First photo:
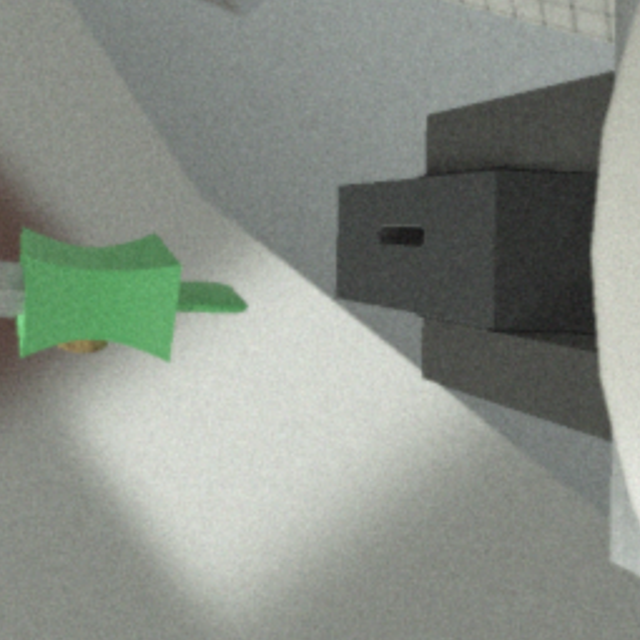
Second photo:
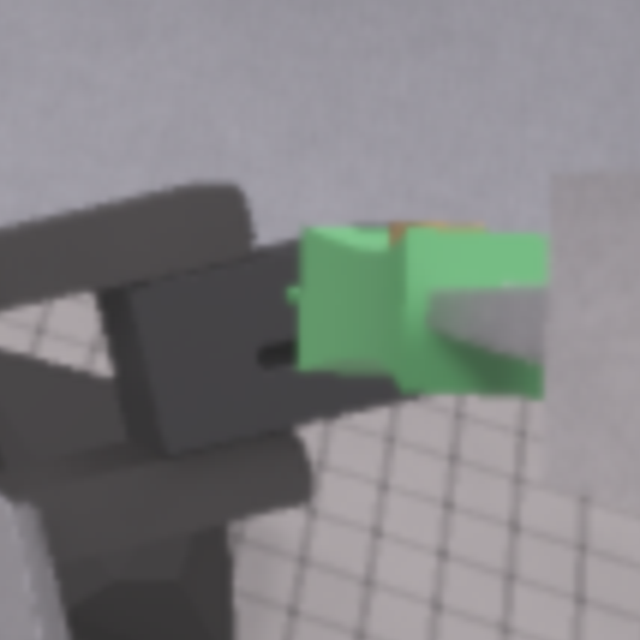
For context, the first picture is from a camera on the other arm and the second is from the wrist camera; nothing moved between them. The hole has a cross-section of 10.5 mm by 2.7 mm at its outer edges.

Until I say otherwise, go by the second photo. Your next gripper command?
Swing the gripped part's back end 2 degrees toward the camera, pivoting on its tip. Twist it 16 degrees counterclockwise, as seen from its back end. Shift the gripped part 6.3 mm down in the image and 10.5 mm away from the camera. Then guide it straight in.
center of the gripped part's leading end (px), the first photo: (238, 297)
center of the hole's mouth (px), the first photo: (399, 235)
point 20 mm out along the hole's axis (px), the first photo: (274, 229)
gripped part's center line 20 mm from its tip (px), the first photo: (97, 291)
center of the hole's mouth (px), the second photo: (301, 351)
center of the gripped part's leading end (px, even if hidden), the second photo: (322, 296)
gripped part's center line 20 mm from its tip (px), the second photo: (423, 307)
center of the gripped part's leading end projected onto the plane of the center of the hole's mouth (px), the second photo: (224, 282)
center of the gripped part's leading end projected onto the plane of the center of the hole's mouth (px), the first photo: (430, 305)
